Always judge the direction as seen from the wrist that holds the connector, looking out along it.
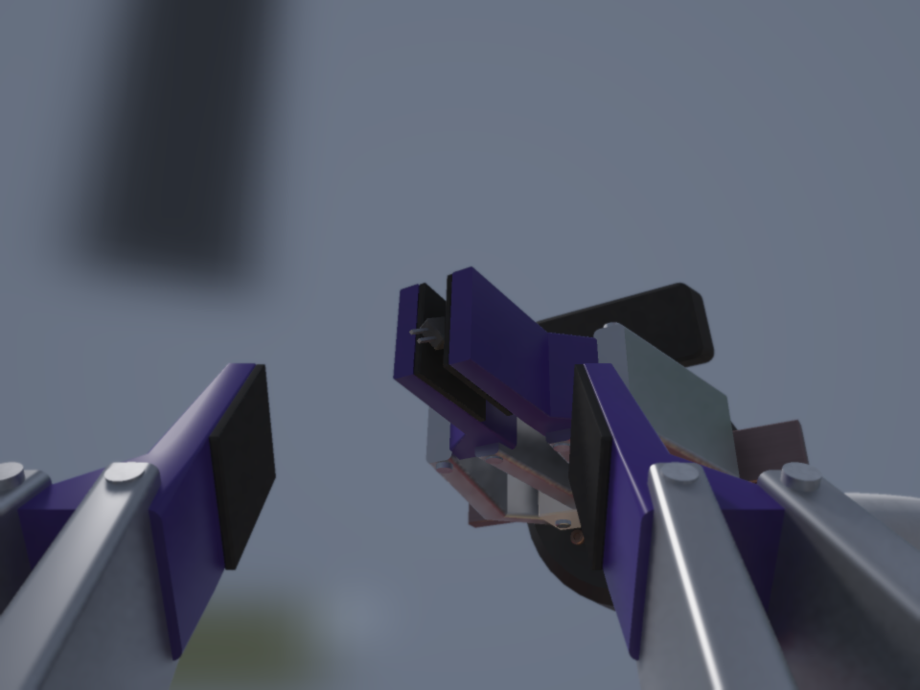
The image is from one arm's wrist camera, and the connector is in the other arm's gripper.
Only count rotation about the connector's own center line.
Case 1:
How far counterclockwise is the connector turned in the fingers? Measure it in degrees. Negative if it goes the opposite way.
-31
